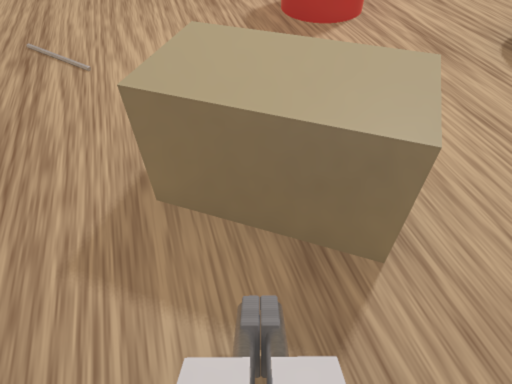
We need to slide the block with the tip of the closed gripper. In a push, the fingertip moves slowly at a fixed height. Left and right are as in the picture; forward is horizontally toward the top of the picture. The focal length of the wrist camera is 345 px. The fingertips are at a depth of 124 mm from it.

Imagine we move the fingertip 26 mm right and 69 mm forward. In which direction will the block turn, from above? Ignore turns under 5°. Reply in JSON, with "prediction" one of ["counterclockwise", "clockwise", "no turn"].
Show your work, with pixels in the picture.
The push goes from (260, 319) to (311, 181).
In the picture, it goes mostly up.
The center of mass is at (282, 135). Projected to the push's height, it's at (281, 166).
The push's line passes right of the center of mass.
Pushing up, right of the center of mass, turns it counterclockwise.
Answer: {"prediction": "counterclockwise"}
